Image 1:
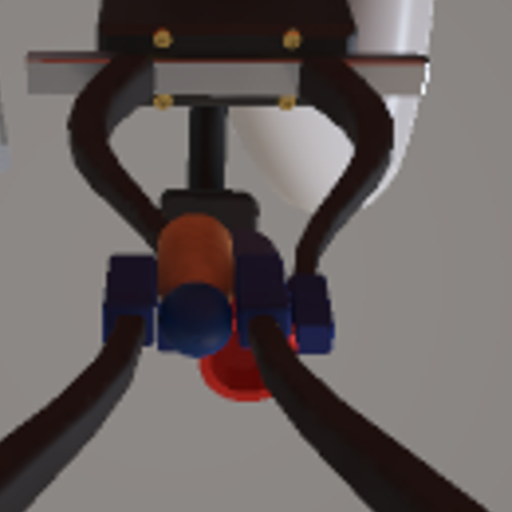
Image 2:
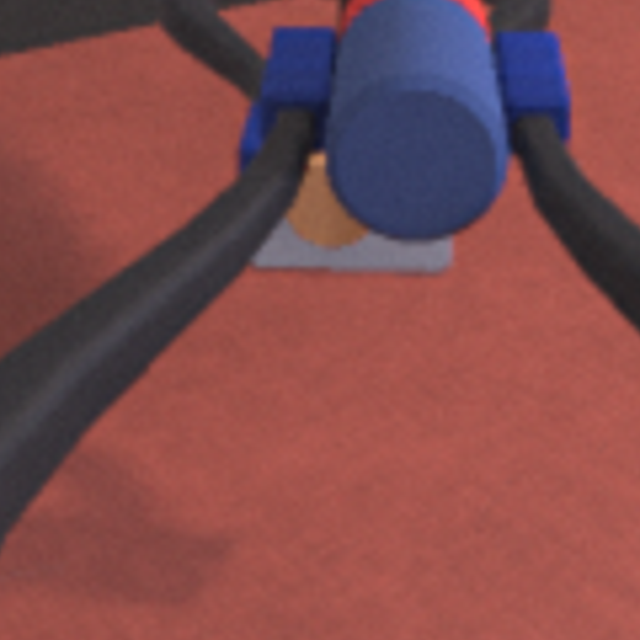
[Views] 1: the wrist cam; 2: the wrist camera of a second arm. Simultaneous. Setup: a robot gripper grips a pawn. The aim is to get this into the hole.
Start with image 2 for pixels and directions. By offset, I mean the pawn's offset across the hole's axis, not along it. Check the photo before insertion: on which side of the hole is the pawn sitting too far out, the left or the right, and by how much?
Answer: The left, 9 mm
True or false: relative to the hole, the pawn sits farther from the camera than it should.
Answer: True
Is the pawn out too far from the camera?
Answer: Yes
